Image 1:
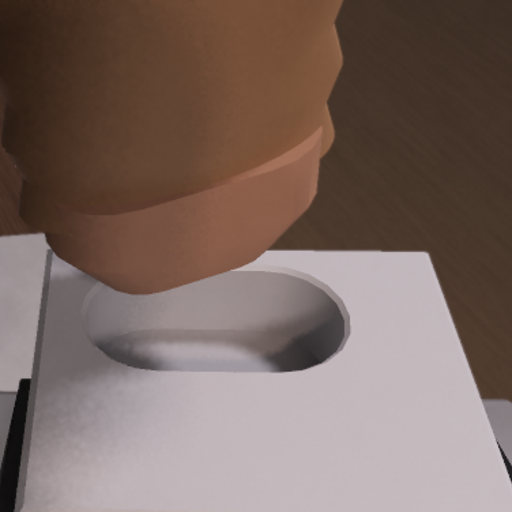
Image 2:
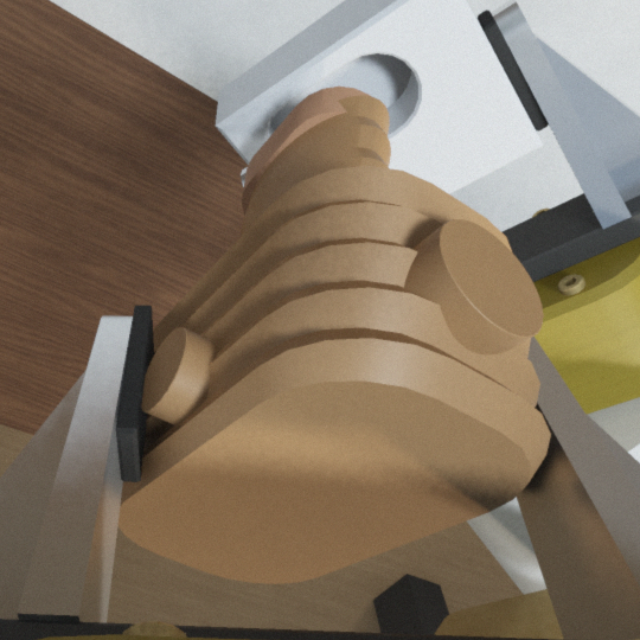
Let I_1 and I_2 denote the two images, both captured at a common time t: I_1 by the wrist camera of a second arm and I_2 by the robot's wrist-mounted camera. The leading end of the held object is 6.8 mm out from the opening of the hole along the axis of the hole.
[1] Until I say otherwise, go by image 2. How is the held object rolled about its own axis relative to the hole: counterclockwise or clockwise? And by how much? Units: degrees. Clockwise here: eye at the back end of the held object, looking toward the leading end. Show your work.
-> Across its leading end, its midline runs from (288, 118) to (338, 150)
Matched to the hole, that would run from (296, 112) to (330, 156)
So it's rolled about 20° counterclockwise
So: counterclockwise, 20°

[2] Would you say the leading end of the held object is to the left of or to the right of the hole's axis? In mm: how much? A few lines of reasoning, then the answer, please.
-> Leading end at (314, 134), hole at (340, 119)
Gap along the axis ≈ 6.8 mm
Pushed straight in, it lands at (312, 116)
Its miss has a component of 27.9 px left
Scale that way ≈ 5.37 px/mm
Offset = 27.9 / 5.37 = 5.2 mm
So: left, 5.2 mm

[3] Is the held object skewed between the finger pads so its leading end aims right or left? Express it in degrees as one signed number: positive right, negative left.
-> 6

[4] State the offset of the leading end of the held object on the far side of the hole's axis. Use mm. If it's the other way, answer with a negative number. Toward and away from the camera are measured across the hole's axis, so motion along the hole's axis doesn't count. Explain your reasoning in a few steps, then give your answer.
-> Image 2: leading end at (314, 134), hole at (340, 119)
Image 1: leading end at (182, 247), hole at (214, 314)
Let g be the gap along the axis, d the offset away from image 2's camera, and s the offset to the right in image 2
s ≈ -5.2 mm
In image 2 it looks 1.8 mm out along the axis: 0.48 g + 0.88 d + 0.03 s = 1.8
In image 1 it looks 7.1 mm out along the axis: 0.74 g - 0.63 d - 0.21 s = 7.1
Solving: g = 6.8 mm, d = -1.5 mm
So: -1.5

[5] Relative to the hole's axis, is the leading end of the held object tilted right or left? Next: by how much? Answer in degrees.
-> right, 4°

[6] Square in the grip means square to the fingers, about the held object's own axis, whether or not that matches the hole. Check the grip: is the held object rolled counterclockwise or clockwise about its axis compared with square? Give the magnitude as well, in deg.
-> clockwise, 31°

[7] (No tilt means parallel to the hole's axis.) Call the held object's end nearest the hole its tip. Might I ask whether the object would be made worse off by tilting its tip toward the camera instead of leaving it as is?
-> Yes

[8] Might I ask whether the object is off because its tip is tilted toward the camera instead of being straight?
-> Yes

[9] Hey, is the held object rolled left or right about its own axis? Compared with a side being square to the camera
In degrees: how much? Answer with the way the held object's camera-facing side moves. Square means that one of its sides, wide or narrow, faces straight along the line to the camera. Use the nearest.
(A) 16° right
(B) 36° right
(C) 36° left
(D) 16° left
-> B
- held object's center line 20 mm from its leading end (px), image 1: (172, 82)
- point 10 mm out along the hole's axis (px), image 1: (222, 244)
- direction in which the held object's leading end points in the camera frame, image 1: [0.12, 0.63, 0.77]
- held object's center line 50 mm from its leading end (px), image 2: (302, 344)
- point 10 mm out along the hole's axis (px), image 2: (344, 146)
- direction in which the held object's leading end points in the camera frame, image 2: [0.15, -0.77, 0.63]
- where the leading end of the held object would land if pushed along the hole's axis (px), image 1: (178, 293)
